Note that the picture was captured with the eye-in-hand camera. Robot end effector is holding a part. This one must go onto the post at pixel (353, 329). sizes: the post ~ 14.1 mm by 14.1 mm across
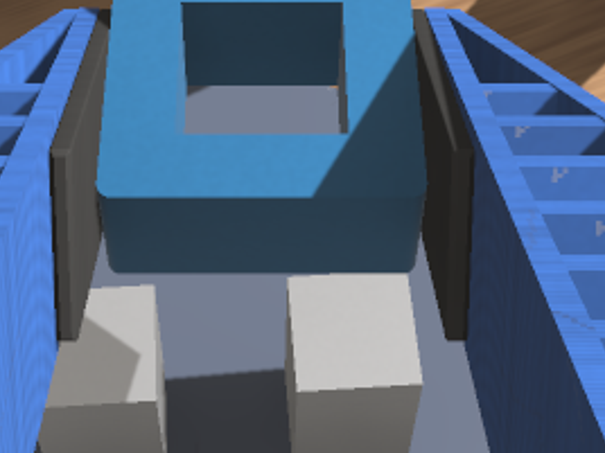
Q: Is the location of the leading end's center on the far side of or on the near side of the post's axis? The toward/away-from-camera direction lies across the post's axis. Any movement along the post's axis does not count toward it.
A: Near side
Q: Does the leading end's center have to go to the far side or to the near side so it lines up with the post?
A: Far side
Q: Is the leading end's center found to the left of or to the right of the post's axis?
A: Left
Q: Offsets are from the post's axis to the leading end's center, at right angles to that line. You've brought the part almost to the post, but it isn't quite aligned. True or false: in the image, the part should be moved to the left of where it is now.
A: False
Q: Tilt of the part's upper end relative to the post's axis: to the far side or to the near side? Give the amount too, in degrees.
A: Far side, 3 degrees
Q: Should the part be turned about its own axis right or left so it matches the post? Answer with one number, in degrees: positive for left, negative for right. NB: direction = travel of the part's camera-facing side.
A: -4
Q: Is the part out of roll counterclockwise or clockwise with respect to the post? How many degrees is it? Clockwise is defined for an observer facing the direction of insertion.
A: Clockwise, 4 degrees
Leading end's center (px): (261, 148)
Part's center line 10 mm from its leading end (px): (261, 82)
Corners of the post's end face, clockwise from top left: (287, 276), (406, 269), (422, 383), (296, 391)
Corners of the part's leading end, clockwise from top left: (126, 36), (397, 36), (416, 275), (107, 276)
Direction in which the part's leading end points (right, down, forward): [0.00, 0.67, 0.74]
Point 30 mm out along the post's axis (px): (367, 195)
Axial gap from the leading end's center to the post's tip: 41 mm
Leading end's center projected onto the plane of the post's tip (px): (261, 339)
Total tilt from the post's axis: 3 degrees
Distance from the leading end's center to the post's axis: 11 mm
